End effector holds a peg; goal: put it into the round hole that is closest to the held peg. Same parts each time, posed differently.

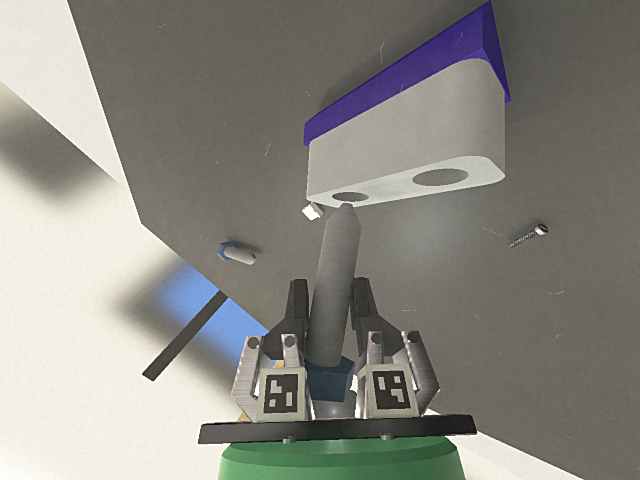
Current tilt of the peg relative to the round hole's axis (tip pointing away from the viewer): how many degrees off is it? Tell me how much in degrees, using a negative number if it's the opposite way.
2
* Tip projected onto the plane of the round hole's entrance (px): (347, 196)

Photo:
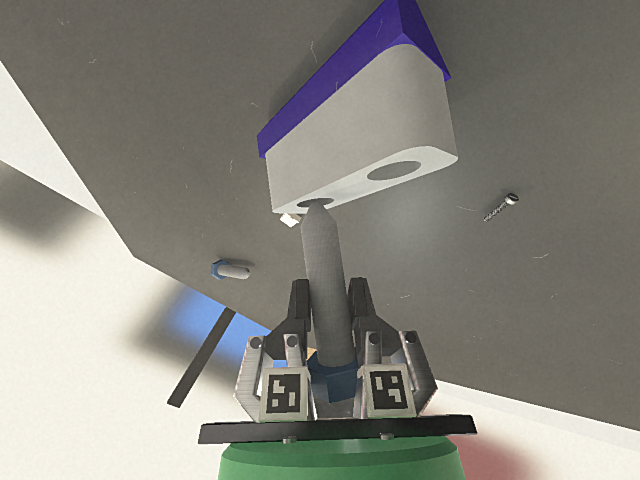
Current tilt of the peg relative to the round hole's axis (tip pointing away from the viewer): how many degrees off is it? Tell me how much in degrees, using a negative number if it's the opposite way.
0
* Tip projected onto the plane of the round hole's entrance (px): (315, 203)
